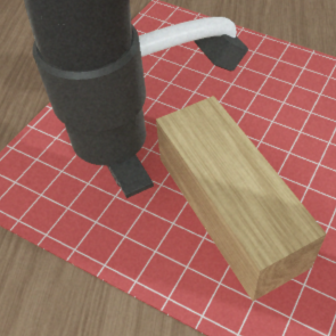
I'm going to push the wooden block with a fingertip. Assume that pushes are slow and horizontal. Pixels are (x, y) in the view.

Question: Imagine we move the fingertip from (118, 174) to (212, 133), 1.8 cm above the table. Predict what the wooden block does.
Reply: It slides, and turns clockwise by about 30° (seen from above).
